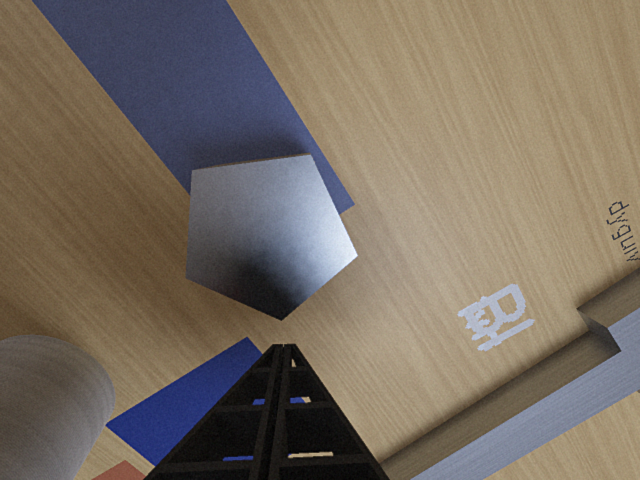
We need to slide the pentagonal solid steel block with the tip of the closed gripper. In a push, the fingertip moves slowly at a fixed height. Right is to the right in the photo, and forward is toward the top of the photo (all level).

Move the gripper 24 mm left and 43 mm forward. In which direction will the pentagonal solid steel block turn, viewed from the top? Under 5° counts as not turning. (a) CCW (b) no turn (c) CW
c

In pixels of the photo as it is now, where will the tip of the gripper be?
(200, 231)

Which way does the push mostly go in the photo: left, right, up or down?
up

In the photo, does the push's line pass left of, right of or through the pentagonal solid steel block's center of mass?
Left of it
